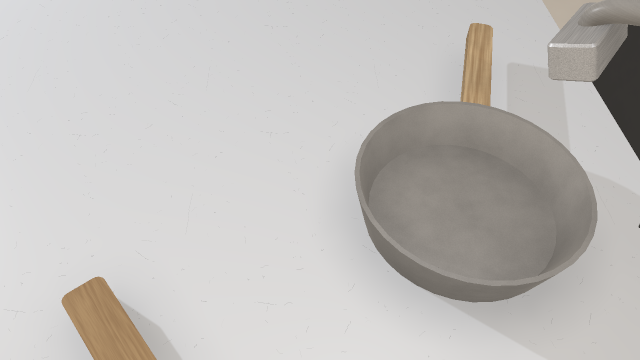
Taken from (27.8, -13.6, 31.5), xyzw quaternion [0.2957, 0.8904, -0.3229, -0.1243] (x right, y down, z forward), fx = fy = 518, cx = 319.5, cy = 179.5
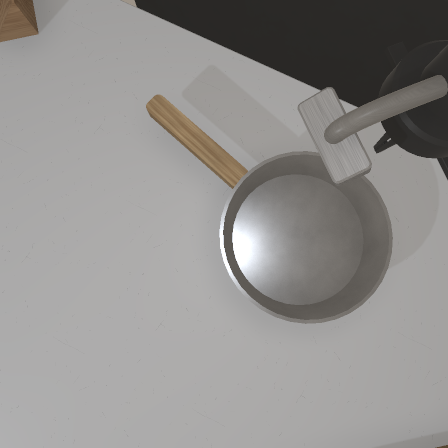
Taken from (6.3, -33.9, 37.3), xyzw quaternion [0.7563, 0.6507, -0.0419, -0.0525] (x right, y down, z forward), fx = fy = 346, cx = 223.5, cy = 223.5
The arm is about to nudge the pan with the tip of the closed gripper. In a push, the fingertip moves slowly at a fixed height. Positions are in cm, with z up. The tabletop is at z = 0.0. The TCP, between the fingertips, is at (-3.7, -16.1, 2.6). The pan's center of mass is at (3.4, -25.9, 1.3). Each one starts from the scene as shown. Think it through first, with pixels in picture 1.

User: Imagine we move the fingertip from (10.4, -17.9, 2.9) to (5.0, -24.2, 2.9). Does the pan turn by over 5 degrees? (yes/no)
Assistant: Center of mass: (464, 194)
Path: (491, 315) to (472, 206)
Looking along the push, its line passes 0.1 cm left of the center of mass.
That leaves almost no lever to turn it.
Answer: no

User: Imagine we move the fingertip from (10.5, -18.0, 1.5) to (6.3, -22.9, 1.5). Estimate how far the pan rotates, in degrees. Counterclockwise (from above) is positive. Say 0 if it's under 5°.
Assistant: Center of mass: (464, 194)
Path: (482, 325) to (469, 239)
Looking along the push, its line passes 0.2 cm left of the center of mass.
That leaves almost no lever to turn it.
Answer: 0
